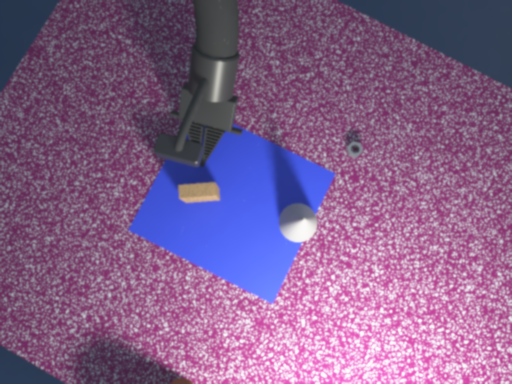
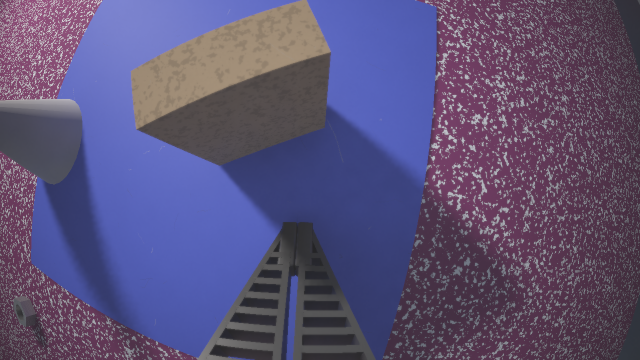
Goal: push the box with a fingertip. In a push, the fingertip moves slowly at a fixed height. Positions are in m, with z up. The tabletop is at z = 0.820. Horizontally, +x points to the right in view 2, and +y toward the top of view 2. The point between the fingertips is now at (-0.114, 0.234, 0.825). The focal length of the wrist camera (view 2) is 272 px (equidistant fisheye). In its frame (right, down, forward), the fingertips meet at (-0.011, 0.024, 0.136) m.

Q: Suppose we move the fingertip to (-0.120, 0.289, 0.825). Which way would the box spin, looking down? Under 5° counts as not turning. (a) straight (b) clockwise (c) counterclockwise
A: c
